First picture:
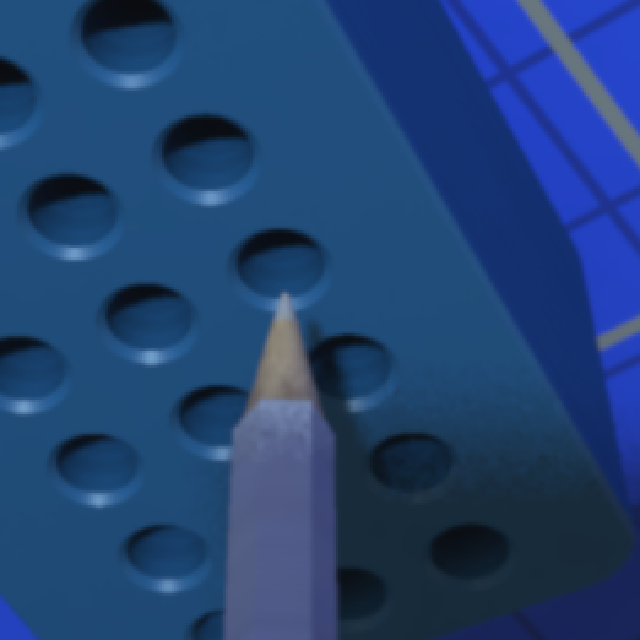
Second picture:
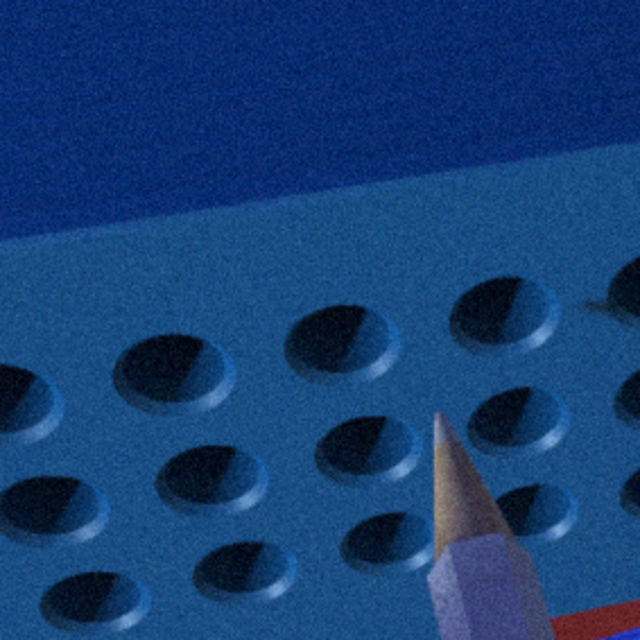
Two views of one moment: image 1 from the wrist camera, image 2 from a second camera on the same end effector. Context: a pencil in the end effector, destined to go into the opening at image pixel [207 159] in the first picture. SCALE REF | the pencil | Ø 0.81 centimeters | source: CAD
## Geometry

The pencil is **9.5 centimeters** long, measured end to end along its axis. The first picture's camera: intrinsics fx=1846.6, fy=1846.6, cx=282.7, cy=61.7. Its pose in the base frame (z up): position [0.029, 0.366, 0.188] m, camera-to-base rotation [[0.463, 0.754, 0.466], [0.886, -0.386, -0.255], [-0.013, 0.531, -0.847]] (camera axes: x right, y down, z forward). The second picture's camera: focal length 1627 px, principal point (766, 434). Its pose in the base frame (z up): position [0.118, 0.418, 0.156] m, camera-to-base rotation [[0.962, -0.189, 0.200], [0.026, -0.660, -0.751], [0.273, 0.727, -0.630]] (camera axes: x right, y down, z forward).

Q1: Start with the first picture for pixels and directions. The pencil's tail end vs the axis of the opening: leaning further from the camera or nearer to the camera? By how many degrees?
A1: 2.6 degrees further

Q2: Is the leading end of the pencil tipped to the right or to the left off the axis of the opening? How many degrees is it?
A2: 0.3 degrees left

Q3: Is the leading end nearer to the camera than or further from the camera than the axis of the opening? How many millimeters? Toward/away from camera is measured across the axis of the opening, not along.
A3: 3.7 mm further

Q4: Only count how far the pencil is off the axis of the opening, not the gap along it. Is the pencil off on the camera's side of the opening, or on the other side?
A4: the other side

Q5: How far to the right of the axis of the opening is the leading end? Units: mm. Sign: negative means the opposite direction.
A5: 7.7

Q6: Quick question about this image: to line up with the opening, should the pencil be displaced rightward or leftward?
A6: It should be displaced leftward.

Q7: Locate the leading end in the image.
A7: (285, 296)

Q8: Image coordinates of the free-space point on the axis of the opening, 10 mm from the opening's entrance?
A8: (201, 225)

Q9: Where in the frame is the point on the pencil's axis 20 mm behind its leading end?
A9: (283, 469)

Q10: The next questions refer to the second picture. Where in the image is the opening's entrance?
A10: (343, 346)

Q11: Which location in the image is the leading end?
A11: (439, 414)

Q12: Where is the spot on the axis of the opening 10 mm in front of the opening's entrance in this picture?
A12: (356, 426)

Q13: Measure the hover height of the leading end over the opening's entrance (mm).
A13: 14.8

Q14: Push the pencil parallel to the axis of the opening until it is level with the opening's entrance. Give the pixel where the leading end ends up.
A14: (415, 295)

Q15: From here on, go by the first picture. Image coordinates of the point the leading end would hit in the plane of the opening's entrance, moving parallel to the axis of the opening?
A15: (287, 196)

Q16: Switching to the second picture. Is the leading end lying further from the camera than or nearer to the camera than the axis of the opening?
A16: nearer

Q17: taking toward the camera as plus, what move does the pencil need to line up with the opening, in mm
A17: -4.9 mm
